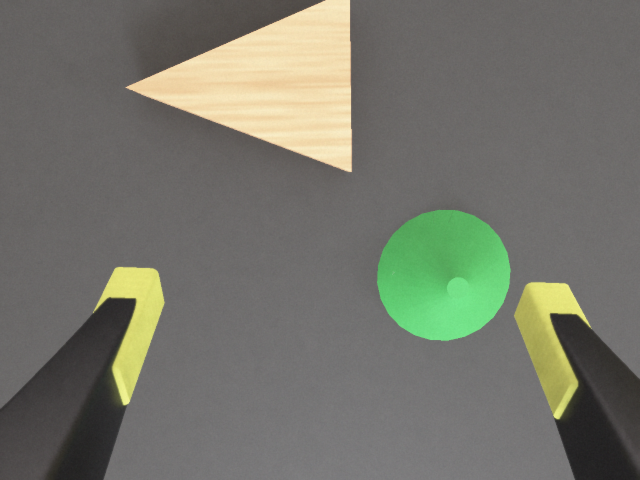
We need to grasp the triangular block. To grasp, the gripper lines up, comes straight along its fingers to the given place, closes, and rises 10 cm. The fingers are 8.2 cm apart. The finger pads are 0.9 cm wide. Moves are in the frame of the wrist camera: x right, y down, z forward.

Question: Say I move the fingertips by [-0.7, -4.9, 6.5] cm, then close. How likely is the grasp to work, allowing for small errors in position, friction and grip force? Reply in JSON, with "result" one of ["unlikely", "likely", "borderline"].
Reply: {"result": "borderline"}
